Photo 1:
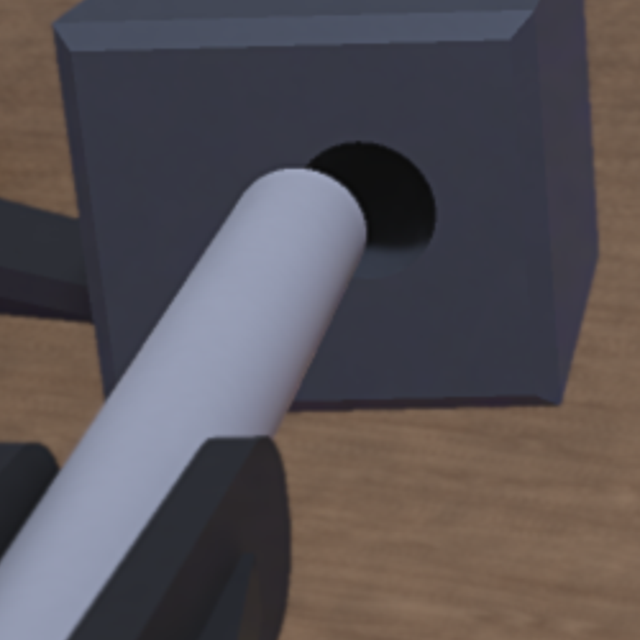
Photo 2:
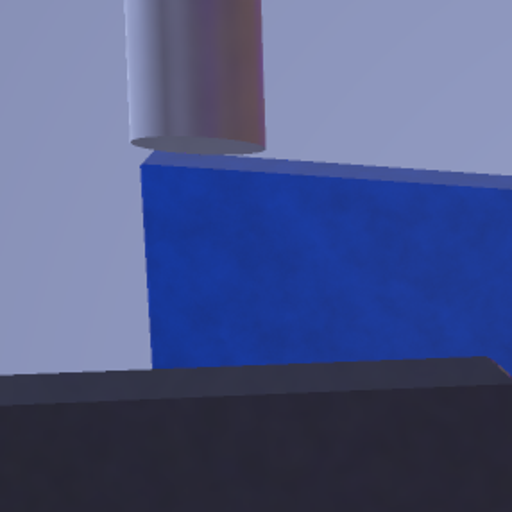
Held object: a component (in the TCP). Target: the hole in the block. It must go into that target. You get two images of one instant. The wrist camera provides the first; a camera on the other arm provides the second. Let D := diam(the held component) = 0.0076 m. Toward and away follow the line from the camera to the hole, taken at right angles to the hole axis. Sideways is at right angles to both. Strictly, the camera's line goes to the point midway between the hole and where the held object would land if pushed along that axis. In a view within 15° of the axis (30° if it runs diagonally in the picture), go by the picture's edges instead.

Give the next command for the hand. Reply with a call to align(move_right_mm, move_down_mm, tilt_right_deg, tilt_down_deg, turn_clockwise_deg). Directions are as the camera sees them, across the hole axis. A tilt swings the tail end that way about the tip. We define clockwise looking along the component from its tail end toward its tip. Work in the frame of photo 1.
align(1.0, 3.3, 0, -2, 0)
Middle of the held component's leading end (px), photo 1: (300, 230)
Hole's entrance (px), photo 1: (363, 210)
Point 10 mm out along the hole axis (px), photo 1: (332, 263)
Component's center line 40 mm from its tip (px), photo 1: (97, 588)
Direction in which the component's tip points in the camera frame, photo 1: [0.00, -0.36, 0.93]
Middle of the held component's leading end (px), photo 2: (199, 145)
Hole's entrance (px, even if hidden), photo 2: (275, 367)
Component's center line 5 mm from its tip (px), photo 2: (196, 61)
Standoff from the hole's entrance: 13.4 mm
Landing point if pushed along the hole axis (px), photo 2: (216, 369)
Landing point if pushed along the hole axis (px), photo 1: (345, 161)
